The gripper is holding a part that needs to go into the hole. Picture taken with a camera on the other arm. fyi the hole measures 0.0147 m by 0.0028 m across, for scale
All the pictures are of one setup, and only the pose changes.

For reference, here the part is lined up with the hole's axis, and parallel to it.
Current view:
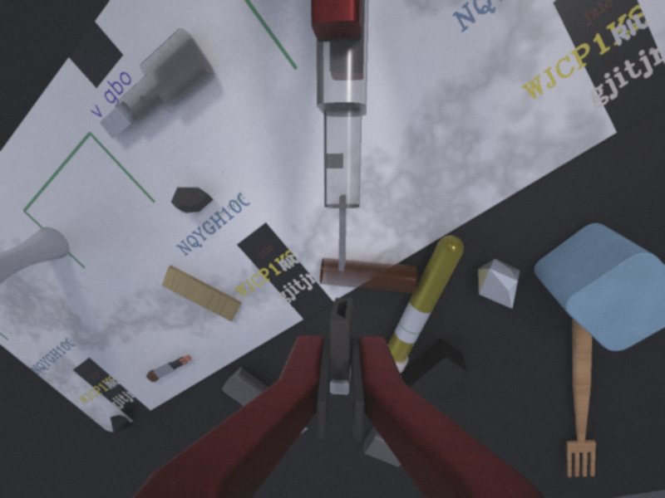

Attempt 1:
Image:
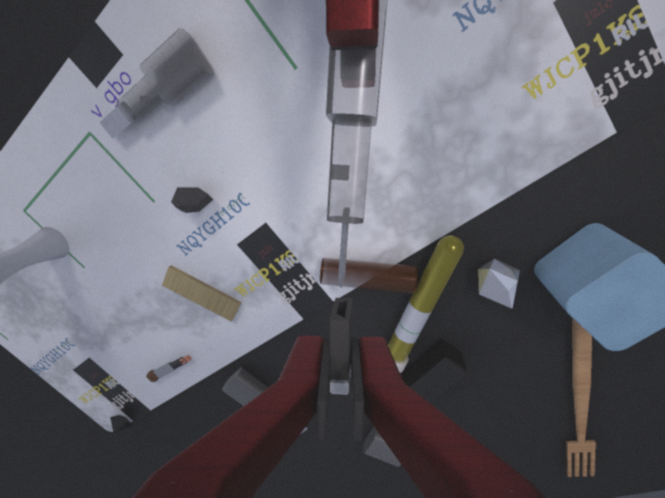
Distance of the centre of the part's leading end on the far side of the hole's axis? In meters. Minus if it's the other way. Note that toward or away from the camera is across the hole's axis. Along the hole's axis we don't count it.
-0.0051

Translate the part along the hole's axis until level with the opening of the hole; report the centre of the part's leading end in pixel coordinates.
[341, 314]

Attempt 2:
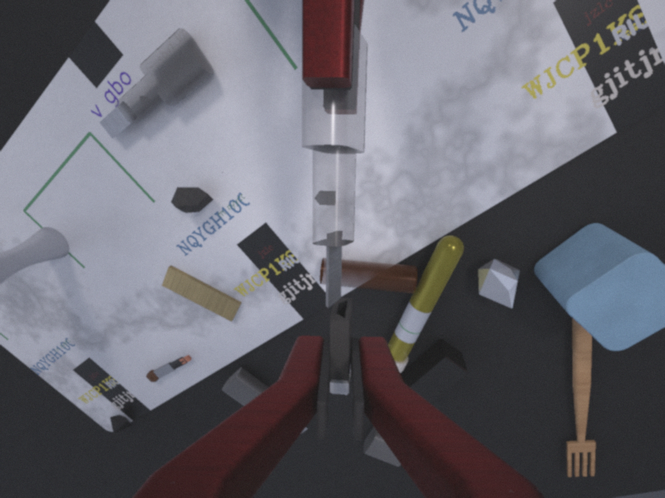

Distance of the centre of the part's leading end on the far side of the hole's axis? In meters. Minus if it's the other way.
-0.0032

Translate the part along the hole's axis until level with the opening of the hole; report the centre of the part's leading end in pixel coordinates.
[332, 312]

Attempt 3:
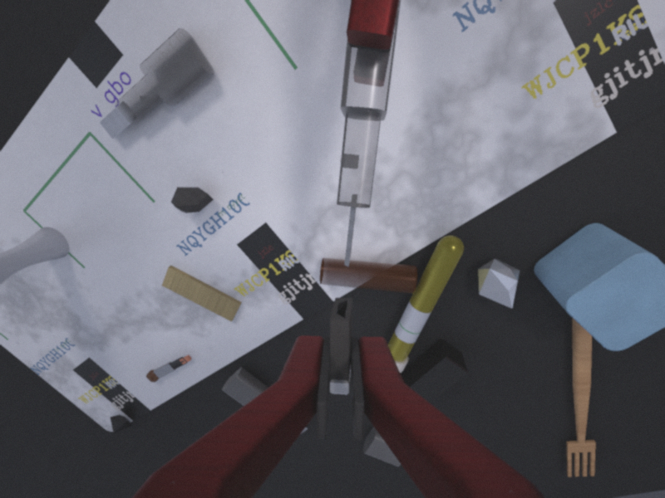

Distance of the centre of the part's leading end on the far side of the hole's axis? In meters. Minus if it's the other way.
0.0056

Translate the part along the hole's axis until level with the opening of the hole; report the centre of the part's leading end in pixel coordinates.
[346, 301]

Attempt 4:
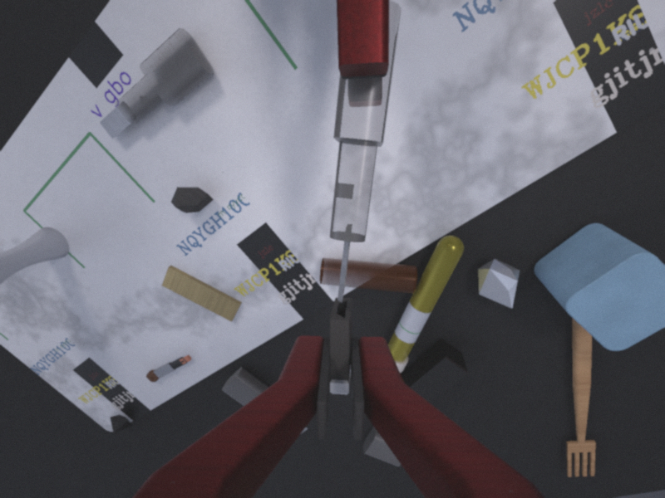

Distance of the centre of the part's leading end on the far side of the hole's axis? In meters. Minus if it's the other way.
-0.0029

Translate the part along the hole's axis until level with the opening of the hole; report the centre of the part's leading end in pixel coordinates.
[340, 311]

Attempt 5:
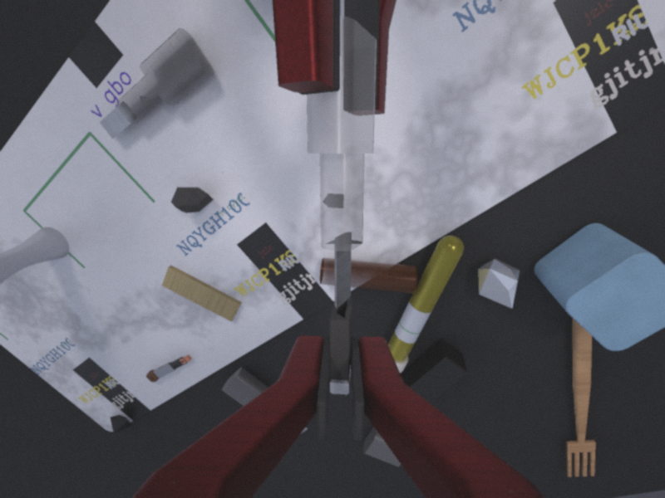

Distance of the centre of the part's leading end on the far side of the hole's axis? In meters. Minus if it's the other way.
0.0000

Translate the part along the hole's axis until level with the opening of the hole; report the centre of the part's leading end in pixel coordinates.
[341, 308]

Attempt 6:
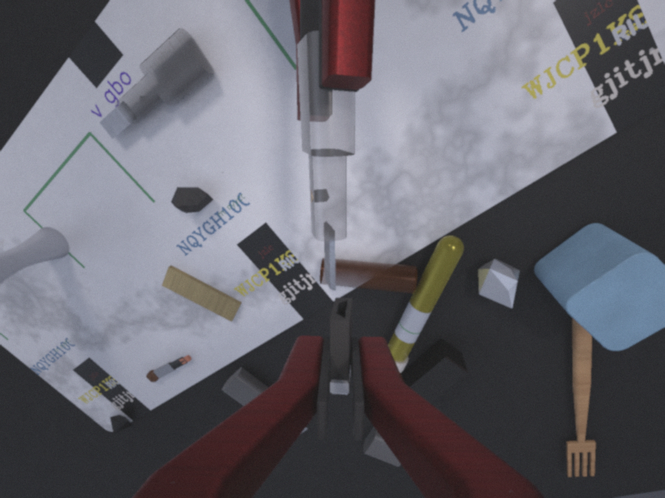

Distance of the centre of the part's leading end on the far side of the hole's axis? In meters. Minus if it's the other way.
0.0139

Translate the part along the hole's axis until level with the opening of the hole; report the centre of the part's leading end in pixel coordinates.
[329, 293]
